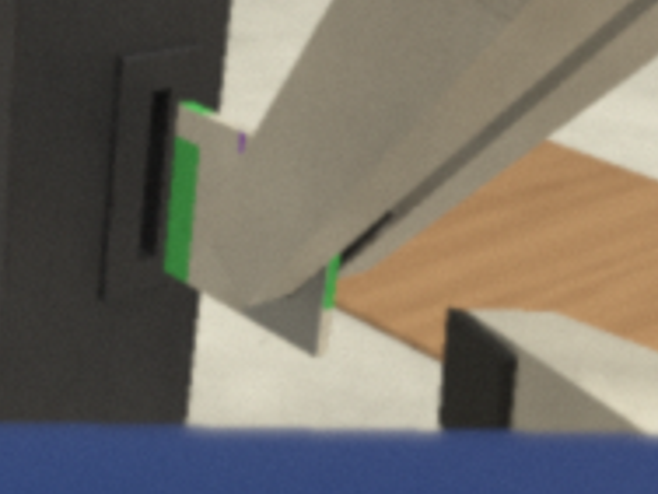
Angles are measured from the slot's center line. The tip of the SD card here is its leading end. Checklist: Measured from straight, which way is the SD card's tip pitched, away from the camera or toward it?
The tip is pitched 6° away from the camera.
